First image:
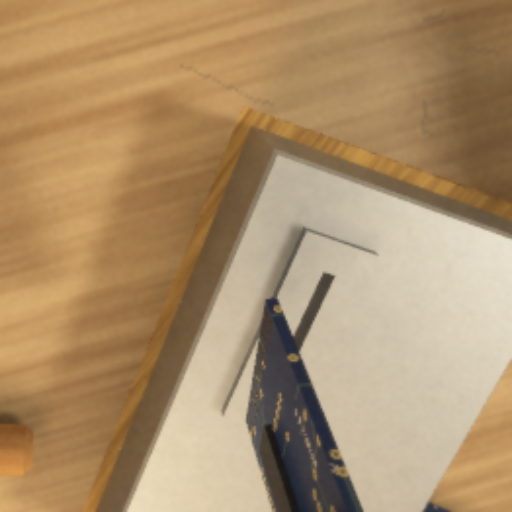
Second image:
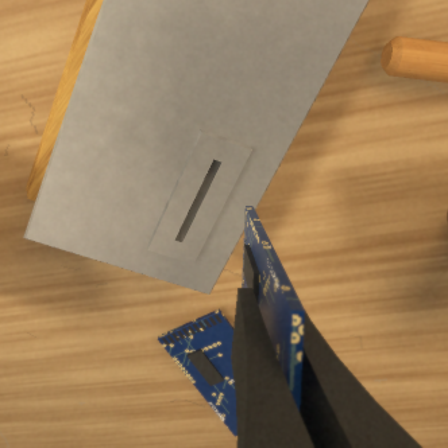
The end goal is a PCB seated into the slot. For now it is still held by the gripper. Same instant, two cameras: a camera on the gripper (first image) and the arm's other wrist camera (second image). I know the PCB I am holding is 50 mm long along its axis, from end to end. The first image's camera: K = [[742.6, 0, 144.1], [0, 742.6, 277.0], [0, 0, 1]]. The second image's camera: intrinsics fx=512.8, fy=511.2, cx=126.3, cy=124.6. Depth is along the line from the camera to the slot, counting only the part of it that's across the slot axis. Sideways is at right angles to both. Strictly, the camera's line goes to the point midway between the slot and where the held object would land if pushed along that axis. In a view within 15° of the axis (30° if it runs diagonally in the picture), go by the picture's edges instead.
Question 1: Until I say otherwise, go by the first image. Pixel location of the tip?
[260, 362]

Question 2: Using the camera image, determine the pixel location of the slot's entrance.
[298, 340]

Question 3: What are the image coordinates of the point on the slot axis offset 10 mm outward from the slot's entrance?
[312, 368]

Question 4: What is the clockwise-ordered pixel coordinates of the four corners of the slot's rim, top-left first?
[323, 271], [335, 275], [274, 403], [263, 400]

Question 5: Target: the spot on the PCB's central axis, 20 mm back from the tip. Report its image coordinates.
[300, 482]

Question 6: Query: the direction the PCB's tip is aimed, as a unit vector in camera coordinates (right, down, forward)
[-0.12, -0.62, 0.77]

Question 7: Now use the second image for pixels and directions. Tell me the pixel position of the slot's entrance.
[197, 202]

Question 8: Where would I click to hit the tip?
[246, 259]

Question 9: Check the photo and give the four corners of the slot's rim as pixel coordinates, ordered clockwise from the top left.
[213, 159], [221, 162], [182, 242], [174, 240]

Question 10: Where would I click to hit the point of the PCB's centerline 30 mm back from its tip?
[267, 326]

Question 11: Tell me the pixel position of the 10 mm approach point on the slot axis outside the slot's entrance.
[201, 226]

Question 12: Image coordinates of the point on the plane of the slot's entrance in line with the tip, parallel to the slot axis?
[234, 218]

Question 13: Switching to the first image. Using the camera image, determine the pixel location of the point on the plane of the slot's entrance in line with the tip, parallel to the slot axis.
[242, 316]

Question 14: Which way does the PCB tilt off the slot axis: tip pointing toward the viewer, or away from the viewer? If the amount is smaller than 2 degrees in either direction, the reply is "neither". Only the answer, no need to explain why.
Toward

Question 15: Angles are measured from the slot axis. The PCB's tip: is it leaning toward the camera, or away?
toward

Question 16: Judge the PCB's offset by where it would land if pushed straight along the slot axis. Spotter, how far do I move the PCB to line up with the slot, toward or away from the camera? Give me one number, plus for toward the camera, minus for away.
-7.7 mm

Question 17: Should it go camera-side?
No.

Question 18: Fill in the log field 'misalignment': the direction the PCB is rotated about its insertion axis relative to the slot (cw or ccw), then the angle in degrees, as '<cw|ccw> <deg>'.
ccw 20

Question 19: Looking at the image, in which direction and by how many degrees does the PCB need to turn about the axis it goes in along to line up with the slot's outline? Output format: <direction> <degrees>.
clockwise 20
